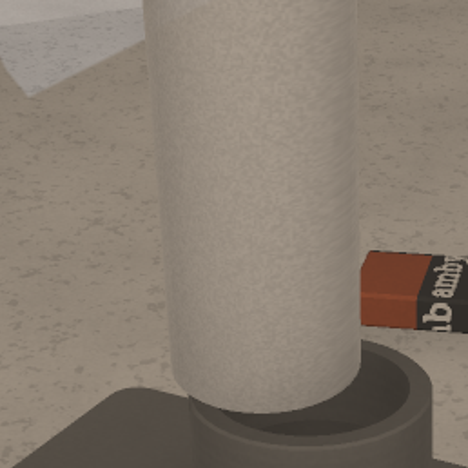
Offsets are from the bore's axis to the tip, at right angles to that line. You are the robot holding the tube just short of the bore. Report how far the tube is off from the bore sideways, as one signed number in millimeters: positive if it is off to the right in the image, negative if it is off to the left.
-5.7 mm
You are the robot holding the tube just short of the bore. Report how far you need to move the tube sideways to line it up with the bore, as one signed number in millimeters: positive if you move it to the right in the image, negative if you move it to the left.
+5.7 mm
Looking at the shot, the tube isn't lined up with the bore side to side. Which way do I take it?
Right
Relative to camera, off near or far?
Far
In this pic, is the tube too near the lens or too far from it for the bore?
Too far
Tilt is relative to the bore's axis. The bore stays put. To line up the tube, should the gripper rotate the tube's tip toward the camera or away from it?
Rotate the tip 5° toward the camera.
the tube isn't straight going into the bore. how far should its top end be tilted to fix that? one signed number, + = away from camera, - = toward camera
+5°
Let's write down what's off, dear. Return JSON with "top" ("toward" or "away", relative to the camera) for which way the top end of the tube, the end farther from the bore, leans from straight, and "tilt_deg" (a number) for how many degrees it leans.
{"top": "toward", "tilt_deg": 5}
